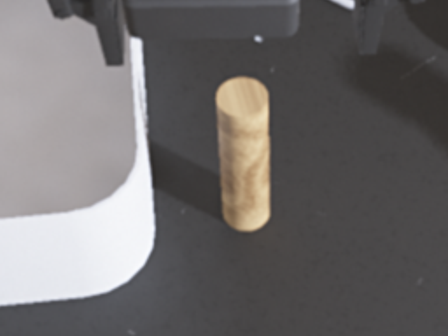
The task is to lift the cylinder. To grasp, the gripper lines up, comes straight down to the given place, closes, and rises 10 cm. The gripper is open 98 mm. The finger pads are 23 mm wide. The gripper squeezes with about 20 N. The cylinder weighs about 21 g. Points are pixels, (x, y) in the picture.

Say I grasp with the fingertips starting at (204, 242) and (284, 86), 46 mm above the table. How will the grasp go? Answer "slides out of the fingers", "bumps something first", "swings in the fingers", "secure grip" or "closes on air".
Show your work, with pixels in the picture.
Way in: clear.
The fingers overlap it by 43 mm from their tips.
Width at the pads: 22 mm
Once gripped, the pads press on it head-on.
Weight: about 21 g
Center of mass: (244, 157), 2 mm horizontally from the middle of where it's gripped
The pads can hold that.
Answer: secure grip
